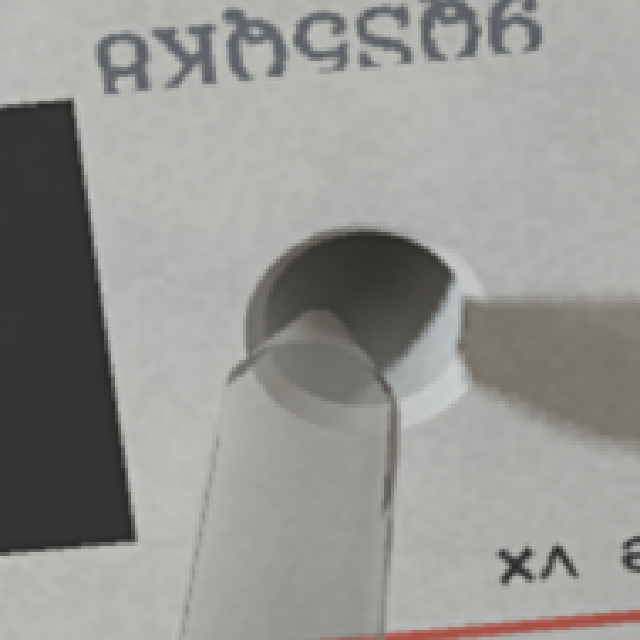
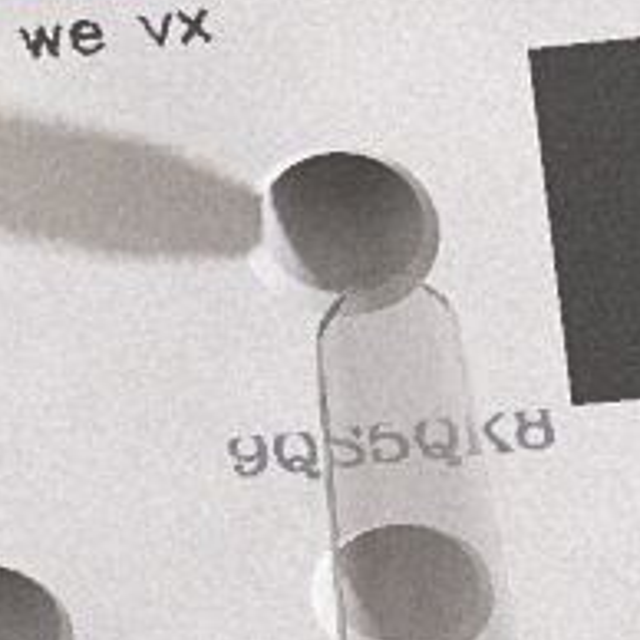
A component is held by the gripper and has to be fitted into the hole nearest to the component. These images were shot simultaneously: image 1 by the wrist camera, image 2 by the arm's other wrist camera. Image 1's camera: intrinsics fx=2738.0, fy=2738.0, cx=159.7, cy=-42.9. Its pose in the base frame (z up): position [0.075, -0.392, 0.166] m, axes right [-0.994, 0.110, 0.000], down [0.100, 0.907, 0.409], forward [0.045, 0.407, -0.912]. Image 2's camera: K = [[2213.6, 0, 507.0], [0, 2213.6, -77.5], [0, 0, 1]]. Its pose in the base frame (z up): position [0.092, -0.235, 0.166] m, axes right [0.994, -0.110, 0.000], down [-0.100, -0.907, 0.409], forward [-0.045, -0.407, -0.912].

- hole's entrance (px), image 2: x=340, y=232
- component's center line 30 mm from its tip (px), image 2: x=420, y=568
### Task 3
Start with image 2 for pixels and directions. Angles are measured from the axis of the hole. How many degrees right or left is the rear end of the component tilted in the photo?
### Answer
7° right.
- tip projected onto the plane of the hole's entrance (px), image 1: x=317, y=305
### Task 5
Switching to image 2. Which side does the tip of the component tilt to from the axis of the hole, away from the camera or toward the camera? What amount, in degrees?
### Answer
away, 2 deg
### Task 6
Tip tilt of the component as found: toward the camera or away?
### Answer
As found, the tip is tilted 2° away from the camera.
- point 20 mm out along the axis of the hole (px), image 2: x=317, y=416
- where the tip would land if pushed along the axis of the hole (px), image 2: x=381, y=252
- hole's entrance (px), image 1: x=367, y=331
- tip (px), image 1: x=319, y=328
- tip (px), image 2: x=379, y=271
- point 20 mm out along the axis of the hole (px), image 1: x=396, y=557
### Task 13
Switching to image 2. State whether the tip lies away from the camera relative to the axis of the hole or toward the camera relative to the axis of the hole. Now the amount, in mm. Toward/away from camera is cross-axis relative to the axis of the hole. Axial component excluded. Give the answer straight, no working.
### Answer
away, 1 mm
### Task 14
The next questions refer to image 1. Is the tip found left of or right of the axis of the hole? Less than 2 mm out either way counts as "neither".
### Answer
left
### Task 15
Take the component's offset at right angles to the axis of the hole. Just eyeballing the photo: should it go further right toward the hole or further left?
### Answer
It should go further right.
